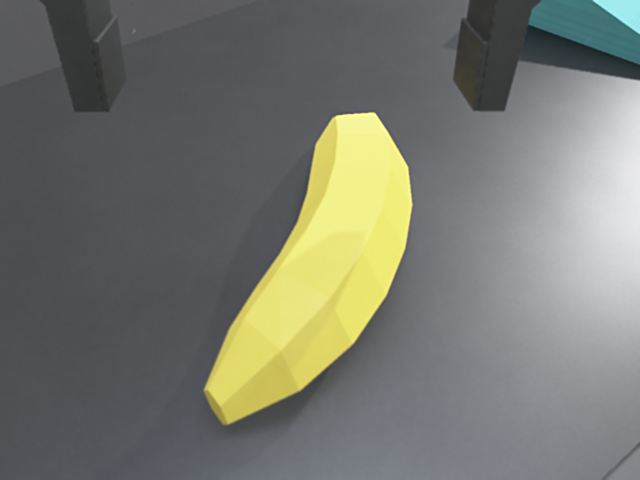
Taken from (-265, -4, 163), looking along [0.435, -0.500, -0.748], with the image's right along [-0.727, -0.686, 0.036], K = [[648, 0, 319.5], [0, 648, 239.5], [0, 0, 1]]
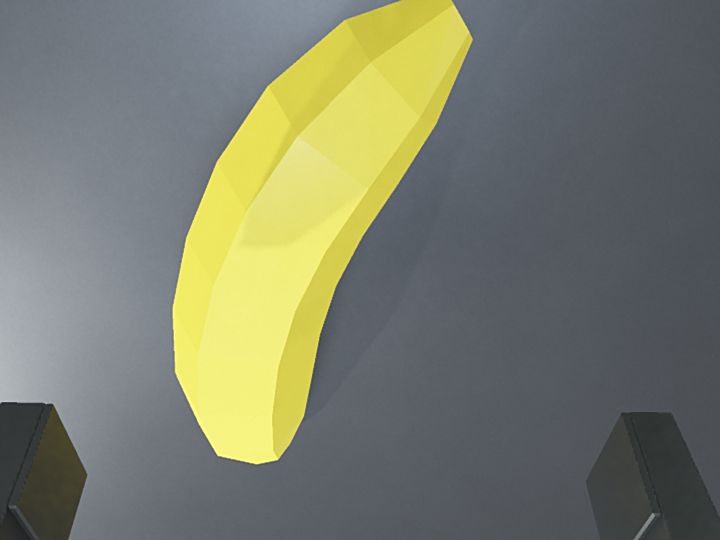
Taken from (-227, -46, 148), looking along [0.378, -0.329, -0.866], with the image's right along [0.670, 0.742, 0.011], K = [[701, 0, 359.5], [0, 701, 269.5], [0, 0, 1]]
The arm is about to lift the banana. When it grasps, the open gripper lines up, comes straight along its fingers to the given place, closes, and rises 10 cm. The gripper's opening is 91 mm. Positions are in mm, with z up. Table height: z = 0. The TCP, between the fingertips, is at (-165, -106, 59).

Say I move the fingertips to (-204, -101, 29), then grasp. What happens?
It slips out of the fingers as they lift.
